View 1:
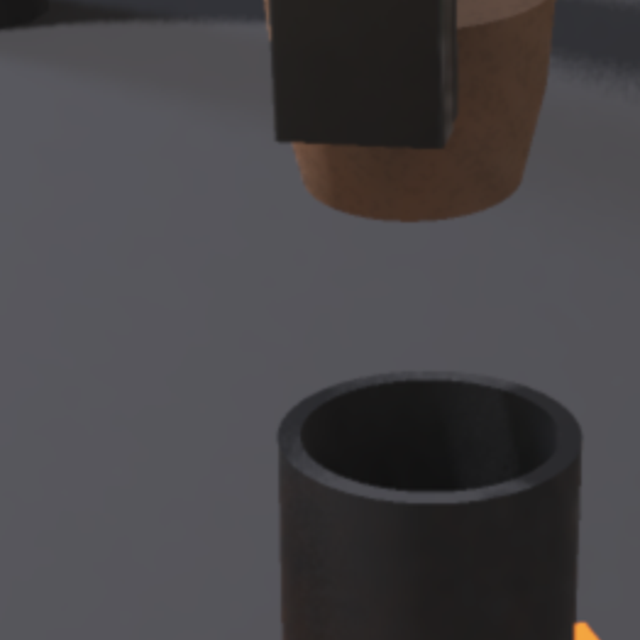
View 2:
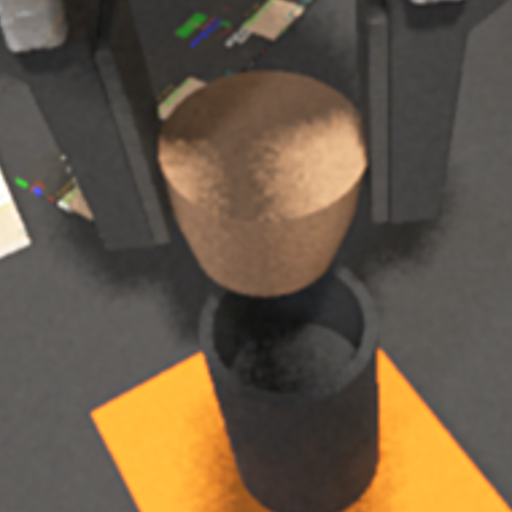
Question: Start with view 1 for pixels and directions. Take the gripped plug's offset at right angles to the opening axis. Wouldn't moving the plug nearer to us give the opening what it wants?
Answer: Yes

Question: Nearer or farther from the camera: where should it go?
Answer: nearer

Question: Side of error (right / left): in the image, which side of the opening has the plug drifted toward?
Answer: Left

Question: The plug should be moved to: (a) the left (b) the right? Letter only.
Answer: b

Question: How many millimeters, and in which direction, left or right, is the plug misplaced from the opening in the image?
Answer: 2.1 mm, left

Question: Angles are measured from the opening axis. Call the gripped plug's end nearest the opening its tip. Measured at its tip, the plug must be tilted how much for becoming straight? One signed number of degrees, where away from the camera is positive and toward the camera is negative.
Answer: -5°
